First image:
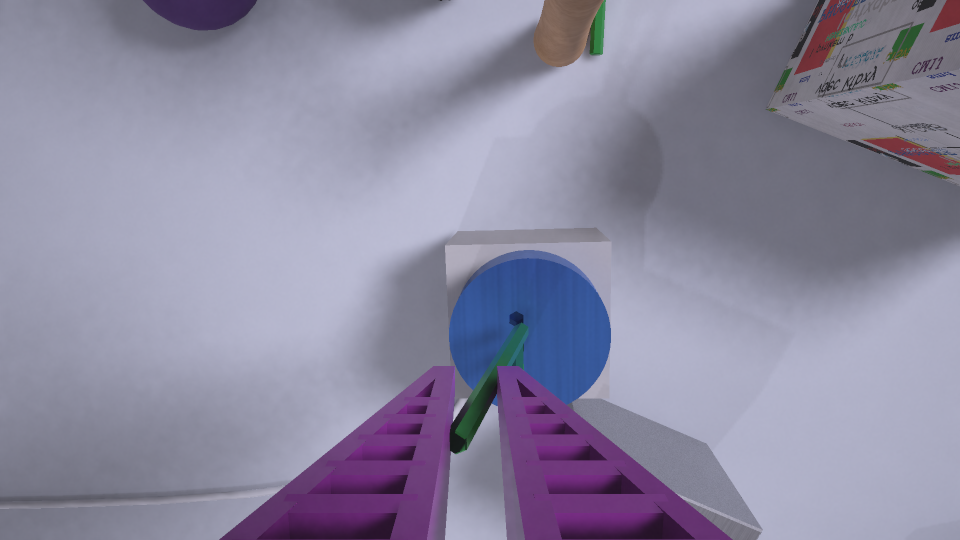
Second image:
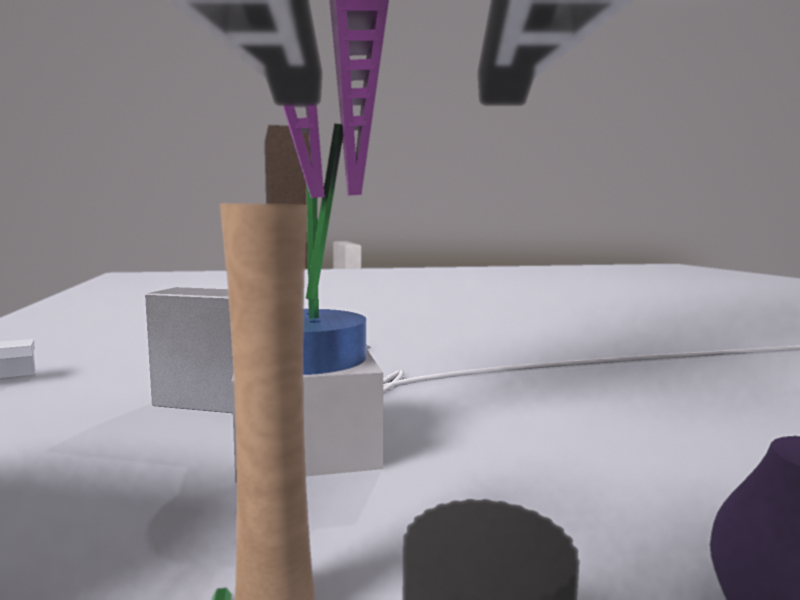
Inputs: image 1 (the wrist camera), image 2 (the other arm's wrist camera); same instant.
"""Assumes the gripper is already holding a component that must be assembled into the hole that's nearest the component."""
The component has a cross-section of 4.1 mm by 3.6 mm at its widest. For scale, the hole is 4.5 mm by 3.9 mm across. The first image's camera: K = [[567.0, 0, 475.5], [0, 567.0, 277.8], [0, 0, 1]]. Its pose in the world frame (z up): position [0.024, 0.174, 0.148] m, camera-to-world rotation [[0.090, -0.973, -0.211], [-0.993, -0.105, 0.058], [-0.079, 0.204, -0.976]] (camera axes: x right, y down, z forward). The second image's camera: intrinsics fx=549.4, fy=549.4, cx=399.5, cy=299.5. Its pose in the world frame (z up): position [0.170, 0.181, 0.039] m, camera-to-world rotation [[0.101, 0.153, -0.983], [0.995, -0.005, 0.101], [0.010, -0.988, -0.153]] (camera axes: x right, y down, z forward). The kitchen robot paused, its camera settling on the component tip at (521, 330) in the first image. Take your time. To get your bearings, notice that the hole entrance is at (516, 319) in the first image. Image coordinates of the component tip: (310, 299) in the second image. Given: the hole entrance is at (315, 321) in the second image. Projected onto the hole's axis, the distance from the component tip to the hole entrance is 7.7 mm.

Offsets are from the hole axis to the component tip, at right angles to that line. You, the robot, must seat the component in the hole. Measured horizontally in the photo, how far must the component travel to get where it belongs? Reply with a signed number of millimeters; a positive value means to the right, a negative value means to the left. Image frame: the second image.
+1.5 mm
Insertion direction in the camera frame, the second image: [-0.01, 0.99, 0.15]
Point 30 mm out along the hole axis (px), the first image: (514, 357)
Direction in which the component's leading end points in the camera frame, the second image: [-0.18, 0.98, 0.10]

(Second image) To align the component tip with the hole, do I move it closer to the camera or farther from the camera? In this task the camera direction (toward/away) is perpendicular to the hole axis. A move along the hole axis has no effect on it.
Closer

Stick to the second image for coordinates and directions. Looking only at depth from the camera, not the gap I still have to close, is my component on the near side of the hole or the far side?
It's on the far side.
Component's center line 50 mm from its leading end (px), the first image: (470, 417)
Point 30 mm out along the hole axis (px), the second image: (314, 233)

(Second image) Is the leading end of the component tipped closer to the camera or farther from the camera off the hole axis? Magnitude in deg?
Closer, 1°

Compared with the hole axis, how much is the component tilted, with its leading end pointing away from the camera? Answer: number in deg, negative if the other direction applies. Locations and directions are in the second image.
-1
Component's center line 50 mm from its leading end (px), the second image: (335, 151)

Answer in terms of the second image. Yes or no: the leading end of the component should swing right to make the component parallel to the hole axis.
Yes

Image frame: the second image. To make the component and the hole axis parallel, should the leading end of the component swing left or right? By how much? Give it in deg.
Right, 10°

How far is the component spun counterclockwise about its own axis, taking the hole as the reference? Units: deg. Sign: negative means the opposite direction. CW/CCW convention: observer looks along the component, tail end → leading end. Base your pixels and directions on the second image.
-2
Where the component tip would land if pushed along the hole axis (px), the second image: (311, 321)
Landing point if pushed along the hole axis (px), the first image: (521, 321)

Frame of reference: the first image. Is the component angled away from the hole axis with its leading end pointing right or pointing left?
Right

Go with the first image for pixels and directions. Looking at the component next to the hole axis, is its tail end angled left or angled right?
Left
